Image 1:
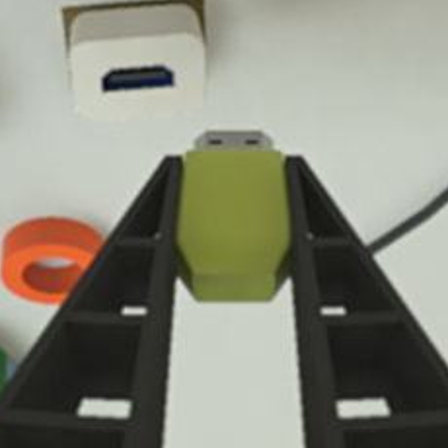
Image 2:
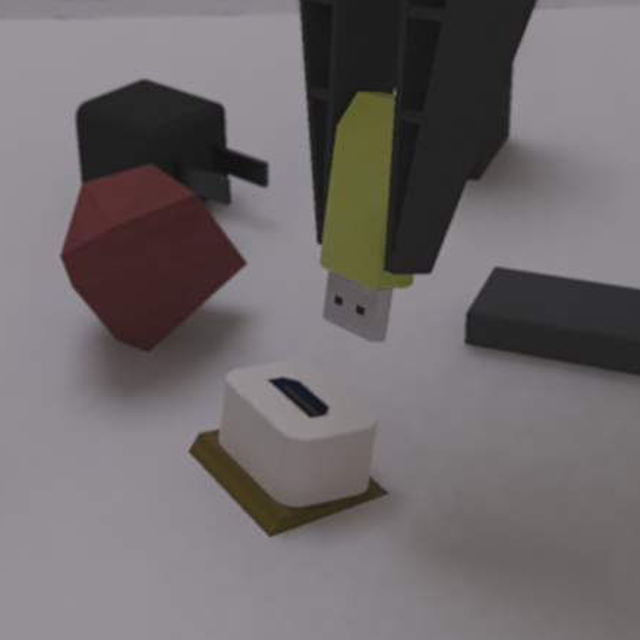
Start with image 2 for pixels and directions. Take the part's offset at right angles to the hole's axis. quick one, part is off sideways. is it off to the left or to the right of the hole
to the right

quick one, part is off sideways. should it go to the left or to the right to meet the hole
to the left

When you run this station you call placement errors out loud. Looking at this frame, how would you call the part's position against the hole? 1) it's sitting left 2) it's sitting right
2

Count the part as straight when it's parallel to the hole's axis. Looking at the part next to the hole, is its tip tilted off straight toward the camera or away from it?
Its tip is tilted off toward the camera.

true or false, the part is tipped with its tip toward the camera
true

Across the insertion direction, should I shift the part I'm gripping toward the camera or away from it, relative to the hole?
I should shift it away from the camera.

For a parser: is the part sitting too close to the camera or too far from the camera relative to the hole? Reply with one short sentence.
It is too close to the camera.

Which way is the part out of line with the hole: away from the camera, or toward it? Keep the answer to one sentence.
It is out of line toward the camera.
